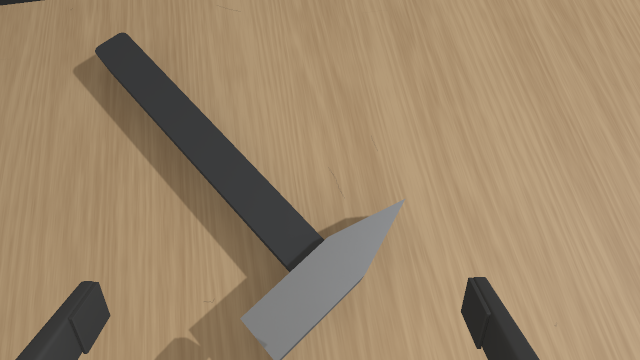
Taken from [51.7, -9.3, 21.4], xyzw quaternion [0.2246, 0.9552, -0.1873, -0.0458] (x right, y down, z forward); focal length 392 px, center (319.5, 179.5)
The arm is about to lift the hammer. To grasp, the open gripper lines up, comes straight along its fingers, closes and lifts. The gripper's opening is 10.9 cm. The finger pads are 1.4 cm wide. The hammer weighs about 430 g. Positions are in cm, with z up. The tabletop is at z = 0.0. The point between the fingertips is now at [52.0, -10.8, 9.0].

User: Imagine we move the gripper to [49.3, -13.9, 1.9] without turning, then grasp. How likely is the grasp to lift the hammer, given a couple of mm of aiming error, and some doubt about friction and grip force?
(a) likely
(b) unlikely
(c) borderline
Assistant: b

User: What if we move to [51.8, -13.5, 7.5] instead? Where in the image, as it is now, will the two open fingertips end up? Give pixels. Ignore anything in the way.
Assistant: [114, 230] and [413, 226]

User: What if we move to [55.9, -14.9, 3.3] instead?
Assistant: [62, 266] and [300, 264]

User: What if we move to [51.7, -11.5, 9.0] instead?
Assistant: [110, 274] and [460, 270]

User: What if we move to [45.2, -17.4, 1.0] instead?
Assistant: [262, 151] and [449, 149]

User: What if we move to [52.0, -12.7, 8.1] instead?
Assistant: [105, 250] and [423, 247]

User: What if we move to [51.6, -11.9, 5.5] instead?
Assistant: [152, 279] and [427, 276]

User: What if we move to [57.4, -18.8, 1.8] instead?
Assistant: [33, 217] and [243, 215]
